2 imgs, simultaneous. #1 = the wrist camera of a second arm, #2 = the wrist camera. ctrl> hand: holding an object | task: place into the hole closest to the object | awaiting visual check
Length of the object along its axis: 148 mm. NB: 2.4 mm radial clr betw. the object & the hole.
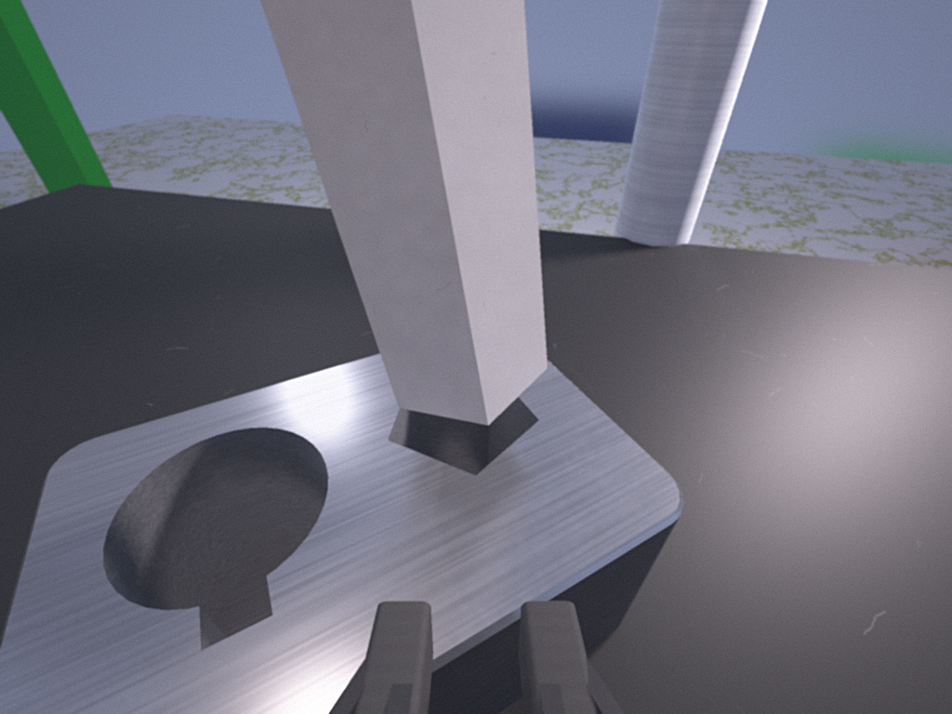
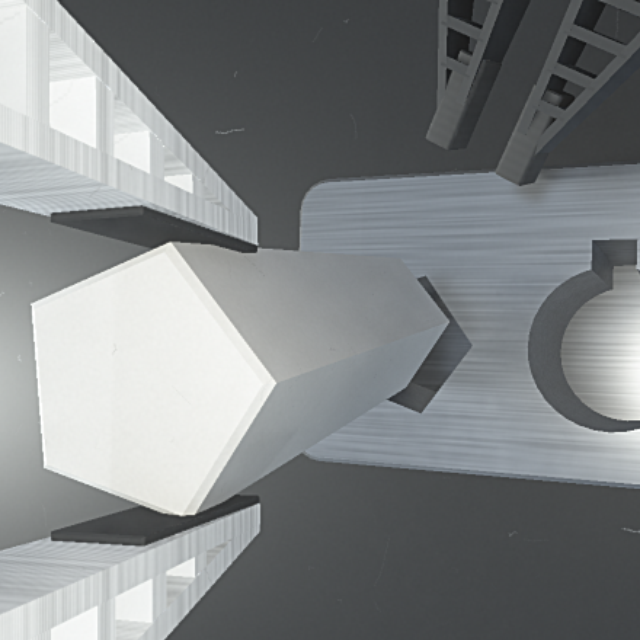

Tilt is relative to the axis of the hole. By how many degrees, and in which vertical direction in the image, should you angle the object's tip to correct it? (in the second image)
6° down

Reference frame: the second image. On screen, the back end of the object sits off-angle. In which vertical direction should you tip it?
Up

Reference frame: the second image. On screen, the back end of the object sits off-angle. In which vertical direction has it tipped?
Down

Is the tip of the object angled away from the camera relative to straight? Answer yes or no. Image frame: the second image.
yes

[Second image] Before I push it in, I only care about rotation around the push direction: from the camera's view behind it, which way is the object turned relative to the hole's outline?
Counterclockwise

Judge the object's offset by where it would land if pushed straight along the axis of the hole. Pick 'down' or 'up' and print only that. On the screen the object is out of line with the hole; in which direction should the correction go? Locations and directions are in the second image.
down

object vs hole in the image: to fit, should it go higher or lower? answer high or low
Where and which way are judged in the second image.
low

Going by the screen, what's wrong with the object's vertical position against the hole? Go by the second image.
It's high
